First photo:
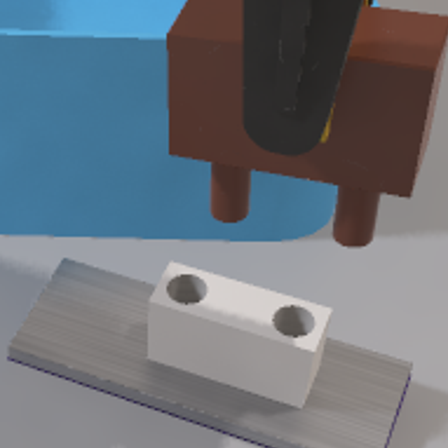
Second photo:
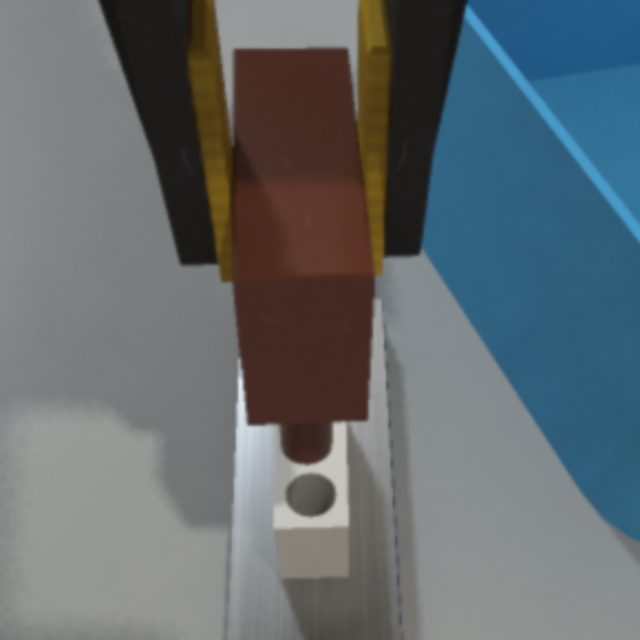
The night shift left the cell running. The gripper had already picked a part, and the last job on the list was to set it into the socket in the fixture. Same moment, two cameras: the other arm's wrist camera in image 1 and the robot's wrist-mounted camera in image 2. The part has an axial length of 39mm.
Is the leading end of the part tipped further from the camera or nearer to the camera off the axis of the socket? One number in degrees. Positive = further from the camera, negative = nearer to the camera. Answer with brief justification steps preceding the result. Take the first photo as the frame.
Leading end at (289, 224)
10 mm back along its center line: (293, 179)
If it were straight, that would be at (297, 180)
The difference has a component of 1.3 px further from the camera
At about 4.1 px/mm, that's 1.3 / 4.1 = 0.3 mm
Its tail end leans asin(0.3 / 10) = 2° that way, so its leading end points nearer to the camera
Final answer: -2

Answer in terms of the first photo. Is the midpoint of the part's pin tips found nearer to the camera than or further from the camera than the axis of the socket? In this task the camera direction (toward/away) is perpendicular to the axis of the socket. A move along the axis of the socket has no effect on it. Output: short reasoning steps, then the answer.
The first photo: leading end at (289, 224), socket at (239, 304)
The second photo: leading end at (303, 383), socket at (310, 436)
Let g be the gap along the axis, d the offset away from the first photo's camera, and s the offset to the right in the first photo
s ≈ 6.8 mm
In the first photo it looks 14.7 mm out along the axis: 0.66 g + 0.75 d - 0.02 s = 14.7
In the second photo it looks -0.6 mm across the axis (right is positive): 0.99 d + 0.17 s = -0.6
Solving: g = 24.5 mm, d = -1.8 mm
Final answer: Nearer

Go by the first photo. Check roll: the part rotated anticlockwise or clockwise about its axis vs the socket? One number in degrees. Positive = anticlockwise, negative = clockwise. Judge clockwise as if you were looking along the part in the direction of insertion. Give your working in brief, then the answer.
Across its leading end, its midline runs from (211, 208) to (372, 240)
Matched to the socket, that would run from (212, 206) to (371, 242)
So it's rolled about 2° anticlockwise
Final answer: 2

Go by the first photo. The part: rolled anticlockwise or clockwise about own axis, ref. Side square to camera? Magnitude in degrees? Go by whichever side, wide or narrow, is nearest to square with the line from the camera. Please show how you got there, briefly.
Across its leading end, its midline runs from (211, 208) to (372, 240)
Square to the camera, that would run from (208, 219) to (374, 229)
So it's rolled about 11° clockwise
Final answer: 11° clockwise

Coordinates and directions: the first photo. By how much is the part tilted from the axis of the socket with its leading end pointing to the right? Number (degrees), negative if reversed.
3

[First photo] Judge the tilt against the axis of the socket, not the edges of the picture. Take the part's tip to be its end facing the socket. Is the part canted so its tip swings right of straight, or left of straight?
Right

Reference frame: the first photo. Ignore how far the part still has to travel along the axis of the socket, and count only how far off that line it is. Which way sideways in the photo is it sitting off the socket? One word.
right

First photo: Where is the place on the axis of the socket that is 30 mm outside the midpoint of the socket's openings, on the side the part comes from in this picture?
(254, 188)

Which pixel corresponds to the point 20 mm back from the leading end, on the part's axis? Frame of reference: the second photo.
(300, 279)

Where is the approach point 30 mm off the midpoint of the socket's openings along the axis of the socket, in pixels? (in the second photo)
(303, 317)

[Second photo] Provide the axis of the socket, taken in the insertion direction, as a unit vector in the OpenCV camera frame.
[-0.04, 0.56, 0.83]

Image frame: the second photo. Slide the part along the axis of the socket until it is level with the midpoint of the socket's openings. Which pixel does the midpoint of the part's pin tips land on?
(309, 474)

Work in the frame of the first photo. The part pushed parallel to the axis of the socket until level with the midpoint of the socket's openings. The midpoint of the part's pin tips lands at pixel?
(274, 316)

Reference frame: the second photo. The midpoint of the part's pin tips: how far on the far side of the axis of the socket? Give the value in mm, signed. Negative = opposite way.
-7.0

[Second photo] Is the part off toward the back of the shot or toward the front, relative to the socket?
Toward the front
